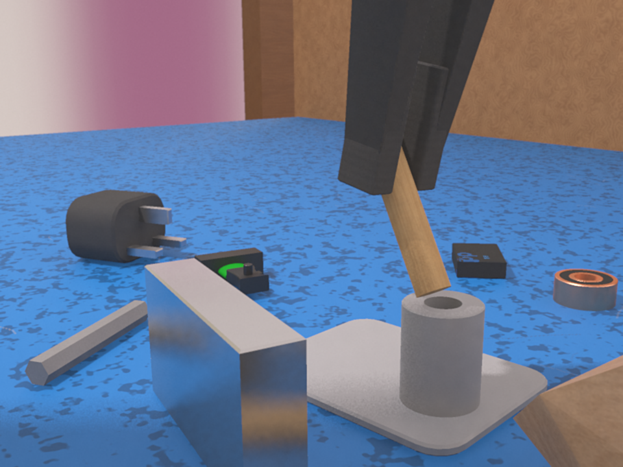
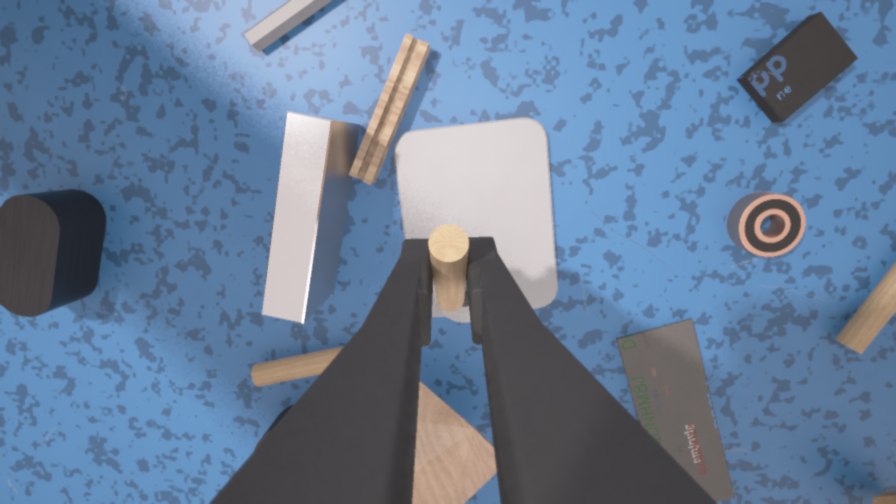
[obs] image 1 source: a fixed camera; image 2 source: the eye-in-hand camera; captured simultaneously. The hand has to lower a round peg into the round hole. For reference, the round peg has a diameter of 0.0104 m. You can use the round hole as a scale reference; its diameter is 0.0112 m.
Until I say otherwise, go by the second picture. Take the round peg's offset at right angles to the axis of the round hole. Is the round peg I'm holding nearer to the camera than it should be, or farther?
It's farther than it should be.
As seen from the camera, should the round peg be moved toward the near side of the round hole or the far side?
near
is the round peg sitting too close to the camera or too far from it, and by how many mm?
too far from the camera, 1 mm
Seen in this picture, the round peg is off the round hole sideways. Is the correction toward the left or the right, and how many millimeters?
Toward the right, 5 mm
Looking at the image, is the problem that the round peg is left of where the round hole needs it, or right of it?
It's left of it.
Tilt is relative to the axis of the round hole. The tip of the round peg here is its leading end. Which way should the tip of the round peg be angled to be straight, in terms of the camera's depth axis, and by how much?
Toward the camera, 31°
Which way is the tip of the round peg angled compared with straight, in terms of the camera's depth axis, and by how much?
Away from the camera, 31°
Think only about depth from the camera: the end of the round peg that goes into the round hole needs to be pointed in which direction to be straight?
Toward the camera
